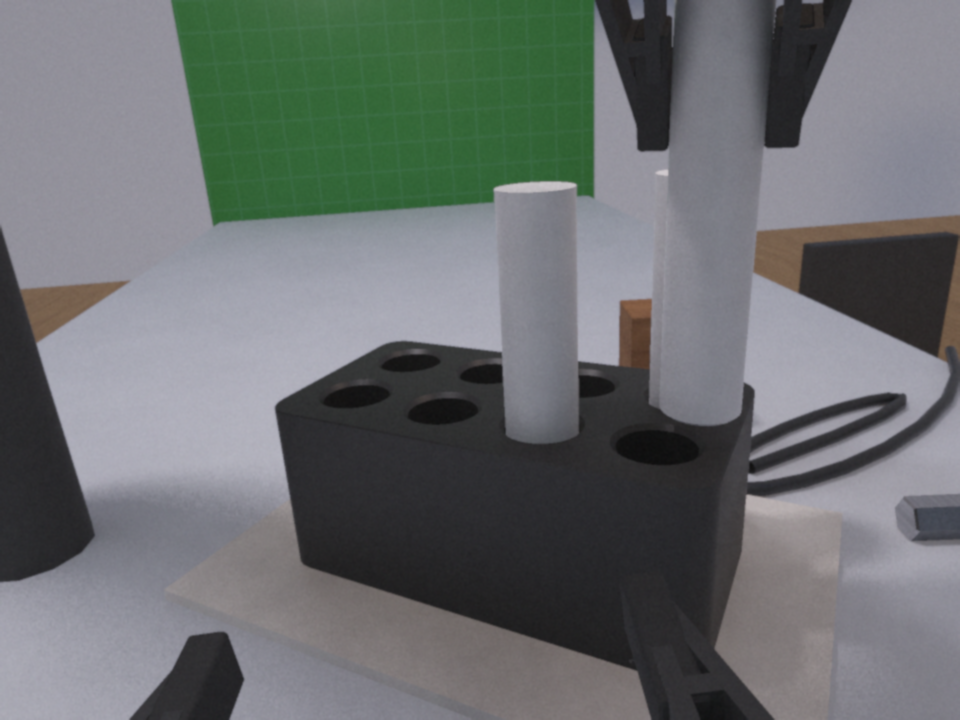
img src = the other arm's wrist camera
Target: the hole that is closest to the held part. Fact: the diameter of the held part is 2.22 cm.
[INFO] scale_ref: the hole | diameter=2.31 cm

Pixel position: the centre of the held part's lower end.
x=699, y=409
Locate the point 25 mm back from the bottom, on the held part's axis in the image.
x=704, y=326
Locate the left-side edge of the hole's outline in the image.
x=615, y=439
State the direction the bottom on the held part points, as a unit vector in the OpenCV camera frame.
[0.06, 0.93, 0.37]
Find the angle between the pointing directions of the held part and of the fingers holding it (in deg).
23
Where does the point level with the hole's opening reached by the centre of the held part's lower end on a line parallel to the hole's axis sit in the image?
x=698, y=434
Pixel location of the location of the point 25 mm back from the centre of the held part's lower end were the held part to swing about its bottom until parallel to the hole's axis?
x=704, y=325
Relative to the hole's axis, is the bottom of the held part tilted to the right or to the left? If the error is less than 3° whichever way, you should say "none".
none
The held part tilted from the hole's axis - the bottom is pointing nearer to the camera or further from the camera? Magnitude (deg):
2° further
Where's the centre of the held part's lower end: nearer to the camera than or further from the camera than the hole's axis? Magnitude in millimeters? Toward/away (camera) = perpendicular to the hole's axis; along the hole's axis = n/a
7.3 mm further
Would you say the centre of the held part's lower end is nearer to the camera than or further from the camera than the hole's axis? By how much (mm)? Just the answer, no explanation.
7.3 mm further
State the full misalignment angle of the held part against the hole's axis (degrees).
2
